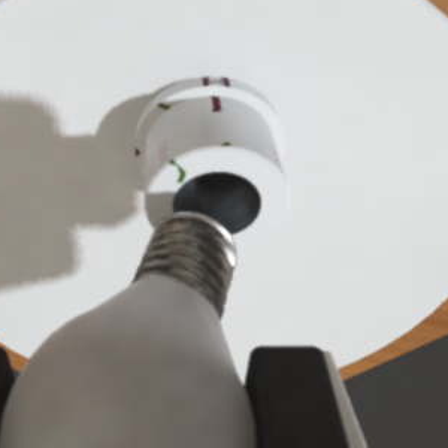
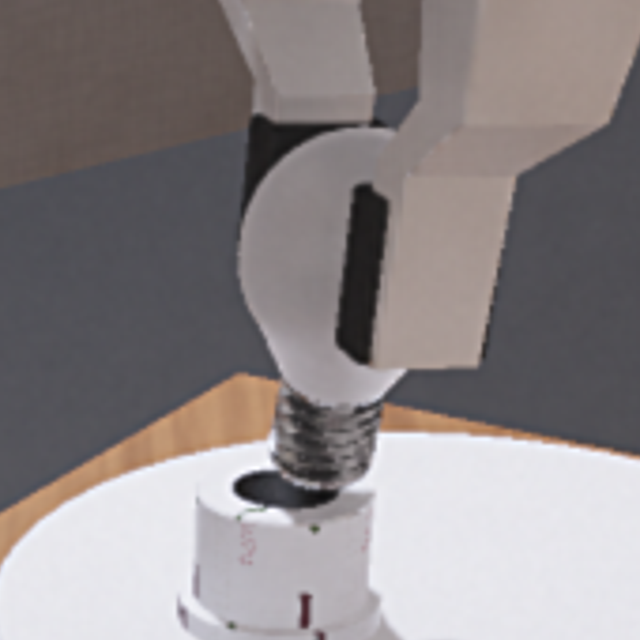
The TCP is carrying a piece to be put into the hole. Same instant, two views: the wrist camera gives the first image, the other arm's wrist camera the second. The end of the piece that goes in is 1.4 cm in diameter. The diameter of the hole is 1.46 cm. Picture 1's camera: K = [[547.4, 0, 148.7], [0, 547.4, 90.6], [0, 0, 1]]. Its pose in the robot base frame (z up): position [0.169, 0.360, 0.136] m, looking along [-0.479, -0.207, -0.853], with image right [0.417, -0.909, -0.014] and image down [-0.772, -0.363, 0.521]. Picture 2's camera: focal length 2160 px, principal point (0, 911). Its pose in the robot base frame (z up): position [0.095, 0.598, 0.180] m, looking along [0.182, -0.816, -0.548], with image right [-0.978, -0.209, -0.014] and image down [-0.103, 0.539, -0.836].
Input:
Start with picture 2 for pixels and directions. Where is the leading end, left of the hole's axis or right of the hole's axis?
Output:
Right

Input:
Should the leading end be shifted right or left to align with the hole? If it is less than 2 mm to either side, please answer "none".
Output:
Left

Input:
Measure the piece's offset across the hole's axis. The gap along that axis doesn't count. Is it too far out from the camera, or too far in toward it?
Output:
Too far in toward the camera, 2.3 mm.

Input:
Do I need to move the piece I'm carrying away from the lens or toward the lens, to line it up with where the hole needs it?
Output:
I need to move it away from the lens.

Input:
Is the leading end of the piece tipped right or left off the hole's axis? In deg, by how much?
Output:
Left, 5°

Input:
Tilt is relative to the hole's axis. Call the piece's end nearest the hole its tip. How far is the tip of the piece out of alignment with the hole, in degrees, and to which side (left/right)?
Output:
5 degrees, left

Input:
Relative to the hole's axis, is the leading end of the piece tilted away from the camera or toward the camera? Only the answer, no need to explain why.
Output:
Away

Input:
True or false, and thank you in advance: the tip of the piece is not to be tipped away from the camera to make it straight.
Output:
True
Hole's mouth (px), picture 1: (216, 206)
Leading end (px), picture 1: (195, 243)
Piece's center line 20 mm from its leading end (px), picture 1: (157, 352)
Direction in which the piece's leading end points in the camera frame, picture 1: [0.31, -0.48, 0.82]
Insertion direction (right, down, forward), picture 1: [0.01, -0.52, 0.85]
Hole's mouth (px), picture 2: (285, 488)
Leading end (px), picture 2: (320, 458)
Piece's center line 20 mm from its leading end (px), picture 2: (343, 330)
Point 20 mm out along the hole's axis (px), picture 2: (294, 341)
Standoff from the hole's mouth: 5.2 mm
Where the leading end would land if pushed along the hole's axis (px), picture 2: (317, 496)
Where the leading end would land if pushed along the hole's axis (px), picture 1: (193, 219)
